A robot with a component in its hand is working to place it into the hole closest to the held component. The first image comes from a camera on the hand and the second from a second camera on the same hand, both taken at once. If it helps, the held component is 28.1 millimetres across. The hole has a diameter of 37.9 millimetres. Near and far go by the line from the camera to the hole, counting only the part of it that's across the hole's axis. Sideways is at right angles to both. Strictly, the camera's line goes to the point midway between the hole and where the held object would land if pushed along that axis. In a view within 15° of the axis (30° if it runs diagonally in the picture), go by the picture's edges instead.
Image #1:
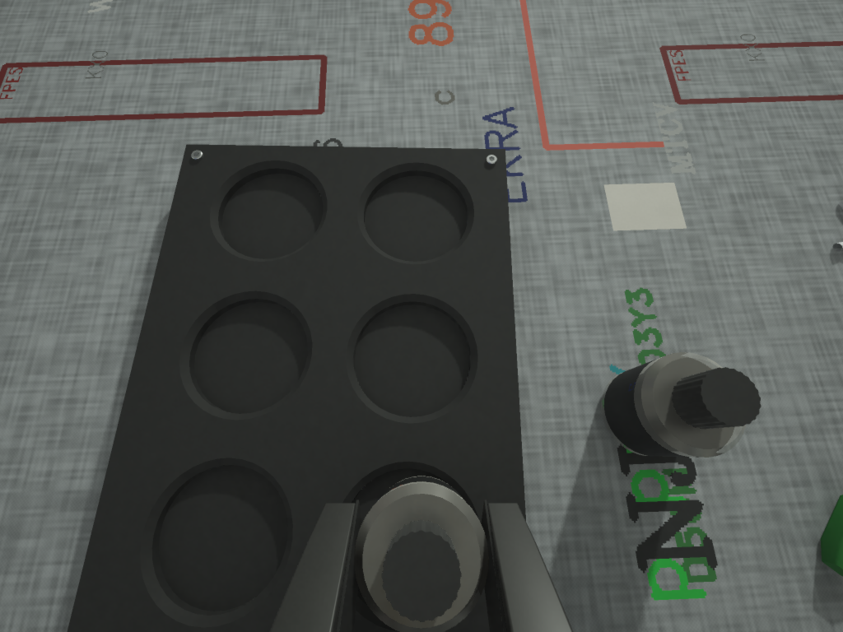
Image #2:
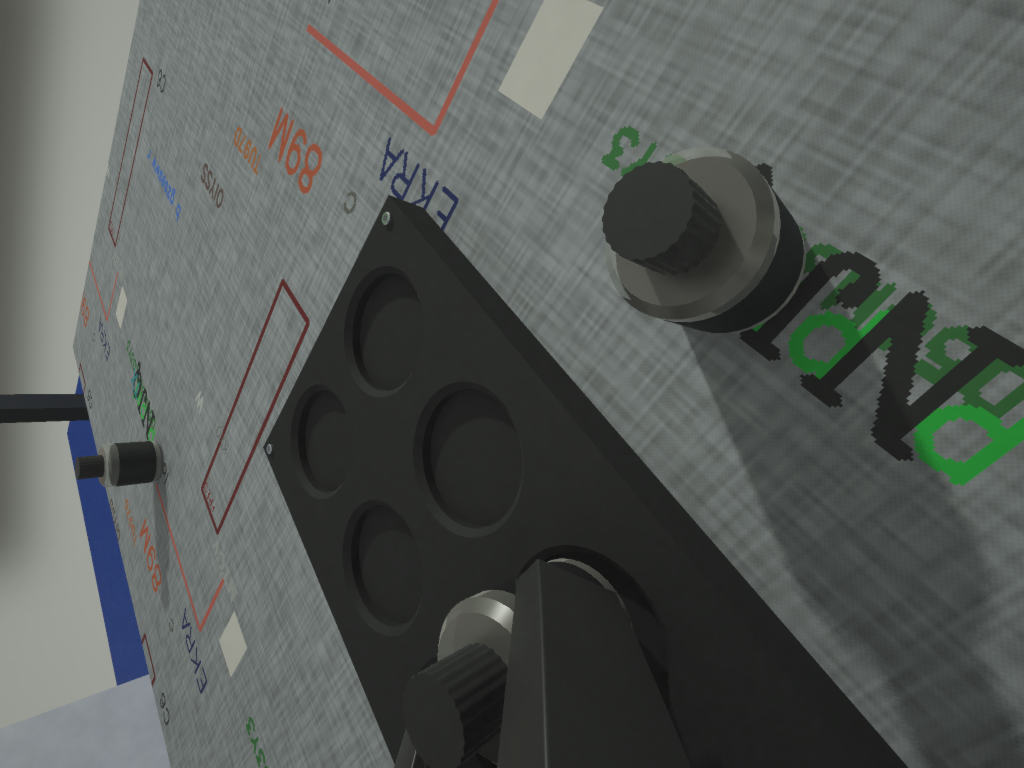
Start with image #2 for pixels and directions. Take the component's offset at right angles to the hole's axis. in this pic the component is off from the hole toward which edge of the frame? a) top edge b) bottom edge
a
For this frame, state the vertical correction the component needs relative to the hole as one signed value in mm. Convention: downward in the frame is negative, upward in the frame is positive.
-3.4 mm
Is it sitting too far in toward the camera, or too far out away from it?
Too far in toward the camera
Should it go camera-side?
No.
